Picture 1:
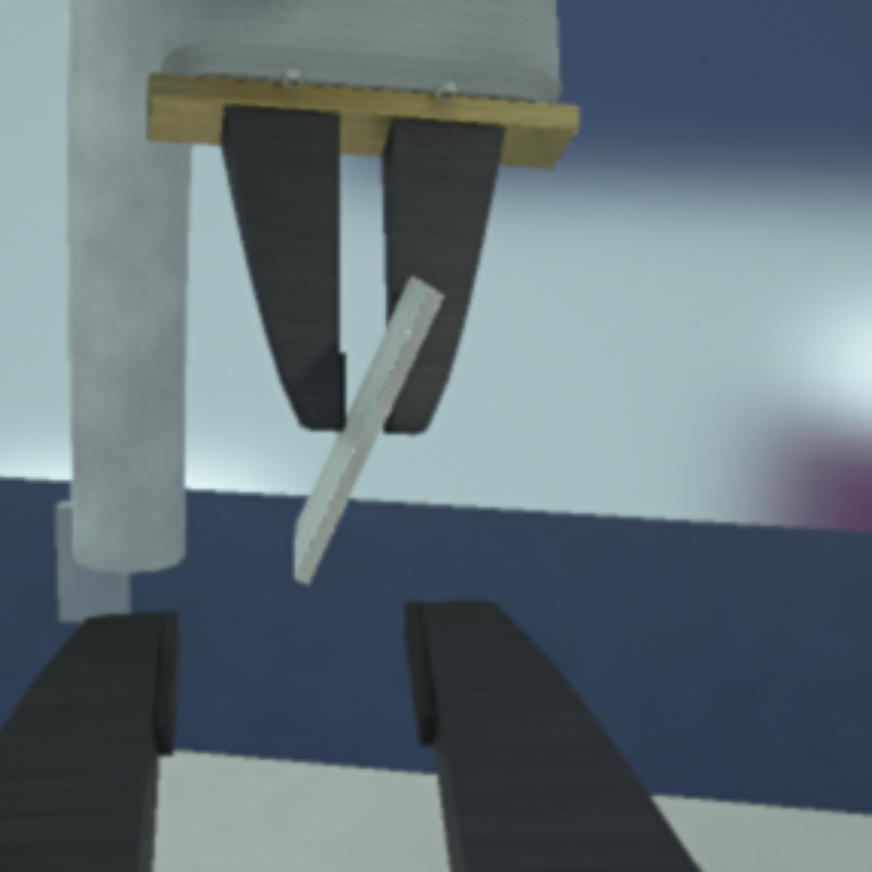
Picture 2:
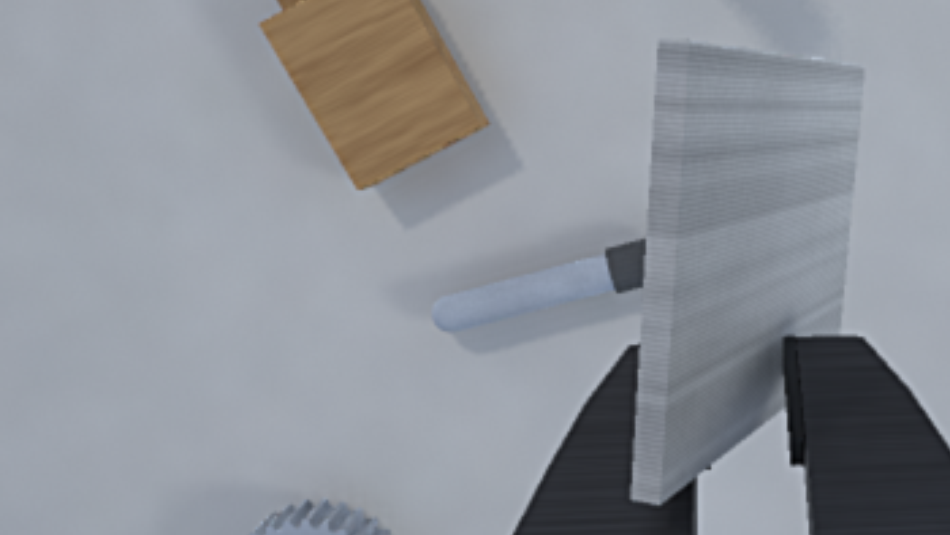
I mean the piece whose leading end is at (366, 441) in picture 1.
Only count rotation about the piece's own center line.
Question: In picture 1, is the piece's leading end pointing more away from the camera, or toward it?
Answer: Toward
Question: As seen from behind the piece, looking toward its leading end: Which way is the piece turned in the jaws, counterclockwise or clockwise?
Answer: Counterclockwise
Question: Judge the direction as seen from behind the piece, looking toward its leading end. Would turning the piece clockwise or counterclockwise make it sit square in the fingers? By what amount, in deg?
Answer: Clockwise, 21 degrees
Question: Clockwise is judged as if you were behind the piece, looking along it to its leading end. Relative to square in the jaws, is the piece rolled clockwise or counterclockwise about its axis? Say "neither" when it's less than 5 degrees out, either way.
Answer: Counterclockwise
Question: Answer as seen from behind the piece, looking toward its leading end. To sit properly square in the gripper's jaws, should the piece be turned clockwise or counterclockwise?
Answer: Clockwise
